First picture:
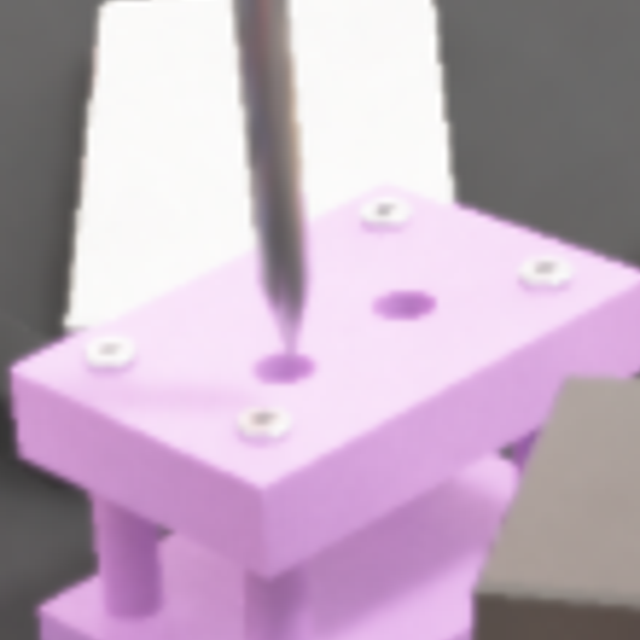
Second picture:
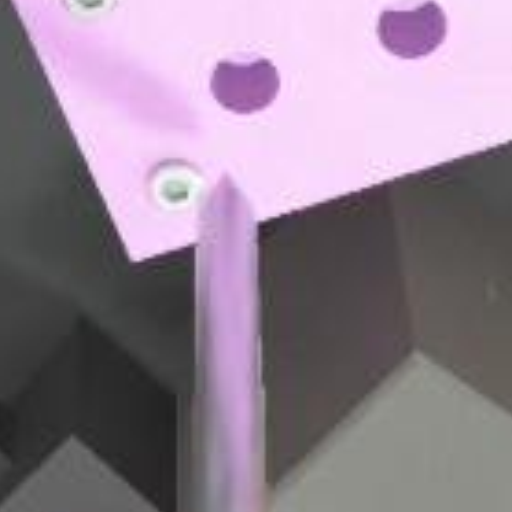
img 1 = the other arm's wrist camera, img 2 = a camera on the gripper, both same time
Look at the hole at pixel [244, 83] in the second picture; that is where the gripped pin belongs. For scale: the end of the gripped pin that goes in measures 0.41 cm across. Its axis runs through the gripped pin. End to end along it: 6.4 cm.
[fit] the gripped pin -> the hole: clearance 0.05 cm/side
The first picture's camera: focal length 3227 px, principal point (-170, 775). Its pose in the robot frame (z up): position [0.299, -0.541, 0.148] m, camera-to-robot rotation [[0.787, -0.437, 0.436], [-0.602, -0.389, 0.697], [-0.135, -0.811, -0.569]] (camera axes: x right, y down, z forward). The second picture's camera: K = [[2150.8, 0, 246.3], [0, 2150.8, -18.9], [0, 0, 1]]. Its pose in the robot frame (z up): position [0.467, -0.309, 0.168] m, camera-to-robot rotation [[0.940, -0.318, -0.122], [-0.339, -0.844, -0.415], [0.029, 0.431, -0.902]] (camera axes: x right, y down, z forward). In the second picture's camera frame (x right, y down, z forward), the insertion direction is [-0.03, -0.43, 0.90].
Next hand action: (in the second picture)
Swing the gripped pin's back end 2 deg further from the camera, pivoting on its tip. Move the gripped pin 2 mm to the right and 5 mm nearer to the camera. Then slide it straight in.
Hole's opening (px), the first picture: (283, 368)
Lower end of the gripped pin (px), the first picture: (292, 356)
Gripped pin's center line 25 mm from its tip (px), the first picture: (263, 32)
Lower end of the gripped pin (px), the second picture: (225, 175)
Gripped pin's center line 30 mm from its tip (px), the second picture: (228, 419)
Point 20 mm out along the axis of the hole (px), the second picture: (253, 230)
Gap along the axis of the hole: 4 mm
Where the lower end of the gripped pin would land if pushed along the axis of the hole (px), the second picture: (224, 147)
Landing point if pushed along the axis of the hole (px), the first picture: (294, 403)
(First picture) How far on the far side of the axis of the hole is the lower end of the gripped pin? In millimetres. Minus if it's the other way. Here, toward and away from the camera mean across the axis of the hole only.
-6
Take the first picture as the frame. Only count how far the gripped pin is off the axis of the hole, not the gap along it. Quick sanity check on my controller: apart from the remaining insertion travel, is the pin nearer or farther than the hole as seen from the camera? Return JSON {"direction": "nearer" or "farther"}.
{"direction": "nearer"}
